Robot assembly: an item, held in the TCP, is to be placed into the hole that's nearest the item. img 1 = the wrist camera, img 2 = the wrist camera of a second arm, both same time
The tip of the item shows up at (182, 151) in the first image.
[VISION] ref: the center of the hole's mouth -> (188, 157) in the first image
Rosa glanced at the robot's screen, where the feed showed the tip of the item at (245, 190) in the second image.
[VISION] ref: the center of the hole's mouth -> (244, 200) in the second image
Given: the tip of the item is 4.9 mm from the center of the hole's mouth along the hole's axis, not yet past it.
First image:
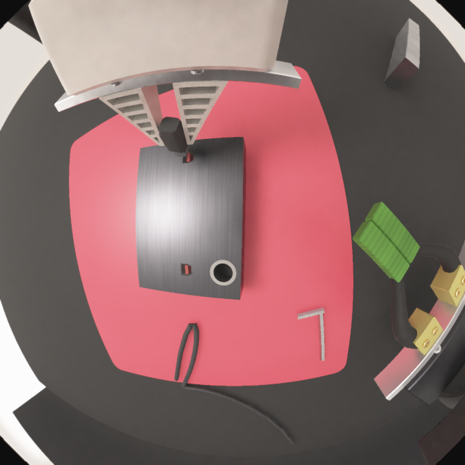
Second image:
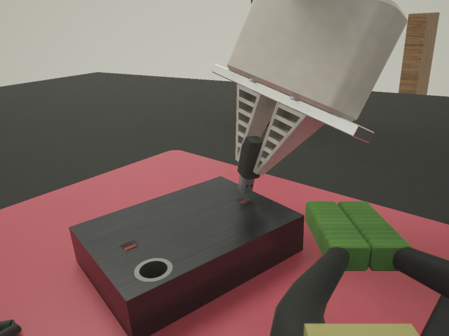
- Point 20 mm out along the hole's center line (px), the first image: (176, 147)
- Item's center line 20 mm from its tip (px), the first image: (175, 138)
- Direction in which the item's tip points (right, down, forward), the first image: [-0.05, 0.00, 1.00]
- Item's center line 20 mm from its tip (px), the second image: (250, 162)
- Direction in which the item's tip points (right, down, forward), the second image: [-0.14, 0.88, 0.46]
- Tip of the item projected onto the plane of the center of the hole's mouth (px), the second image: (245, 197)
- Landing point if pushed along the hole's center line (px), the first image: (185, 153)
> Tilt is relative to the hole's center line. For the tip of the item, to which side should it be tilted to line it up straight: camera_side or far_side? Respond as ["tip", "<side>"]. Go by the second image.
["tip", "camera_side"]
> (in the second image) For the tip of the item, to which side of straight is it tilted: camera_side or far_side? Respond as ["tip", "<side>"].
["tip", "far_side"]
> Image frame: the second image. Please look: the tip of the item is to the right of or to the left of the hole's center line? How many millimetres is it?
0.5 mm right
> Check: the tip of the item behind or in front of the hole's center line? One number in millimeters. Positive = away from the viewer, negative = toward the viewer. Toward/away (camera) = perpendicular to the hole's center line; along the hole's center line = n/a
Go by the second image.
3.4
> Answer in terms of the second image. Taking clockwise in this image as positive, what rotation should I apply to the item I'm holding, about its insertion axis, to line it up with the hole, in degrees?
-12.3°
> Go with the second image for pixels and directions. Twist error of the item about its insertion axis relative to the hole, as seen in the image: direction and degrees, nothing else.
clockwise 12.3°
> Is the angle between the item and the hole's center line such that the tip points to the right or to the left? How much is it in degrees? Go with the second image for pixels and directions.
10.5° left
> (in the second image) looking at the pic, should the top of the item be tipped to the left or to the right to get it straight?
left
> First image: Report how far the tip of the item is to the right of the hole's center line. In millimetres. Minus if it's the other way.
-2.3
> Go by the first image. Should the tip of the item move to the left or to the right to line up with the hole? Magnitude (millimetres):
2.3 mm right
